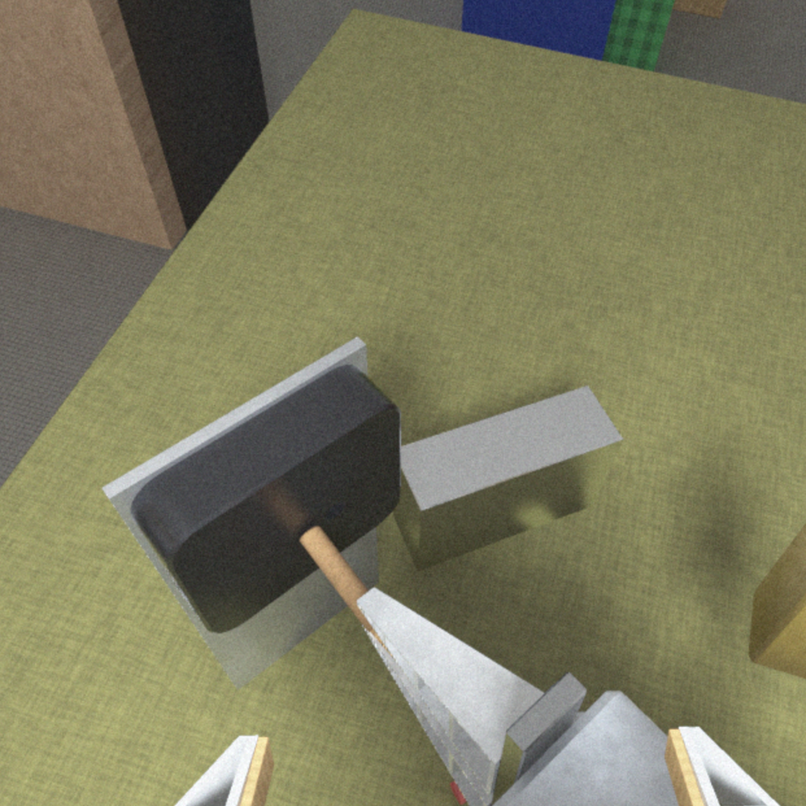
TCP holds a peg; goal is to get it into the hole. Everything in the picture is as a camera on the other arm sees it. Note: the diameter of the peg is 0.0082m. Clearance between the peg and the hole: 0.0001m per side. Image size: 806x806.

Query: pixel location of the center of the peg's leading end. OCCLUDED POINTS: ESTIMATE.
(309, 532)

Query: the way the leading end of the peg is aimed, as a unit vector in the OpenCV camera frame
[-0.62, -0.75, 0.20]

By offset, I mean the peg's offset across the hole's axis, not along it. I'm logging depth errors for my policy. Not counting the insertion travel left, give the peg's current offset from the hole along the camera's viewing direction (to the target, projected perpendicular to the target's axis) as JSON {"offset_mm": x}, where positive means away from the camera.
{"offset_mm": -2.1}

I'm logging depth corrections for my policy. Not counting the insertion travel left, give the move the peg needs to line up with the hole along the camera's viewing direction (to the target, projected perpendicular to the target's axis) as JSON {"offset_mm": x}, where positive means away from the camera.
{"offset_mm": 2.1}

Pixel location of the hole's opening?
(335, 510)

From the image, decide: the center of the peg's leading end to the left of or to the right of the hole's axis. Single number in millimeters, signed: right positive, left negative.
-11.3

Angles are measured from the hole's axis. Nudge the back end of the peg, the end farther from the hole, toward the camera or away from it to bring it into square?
Toward the camera

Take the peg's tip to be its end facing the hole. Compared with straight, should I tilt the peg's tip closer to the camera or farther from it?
Farther from the camera.

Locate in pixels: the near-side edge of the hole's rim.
(332, 506)

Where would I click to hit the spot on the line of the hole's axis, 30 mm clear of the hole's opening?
(390, 573)

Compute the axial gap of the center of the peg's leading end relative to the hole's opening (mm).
0.9 mm

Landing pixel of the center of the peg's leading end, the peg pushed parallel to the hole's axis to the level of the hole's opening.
(307, 530)

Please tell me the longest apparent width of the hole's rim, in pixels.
25 px

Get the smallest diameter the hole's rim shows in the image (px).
10 px
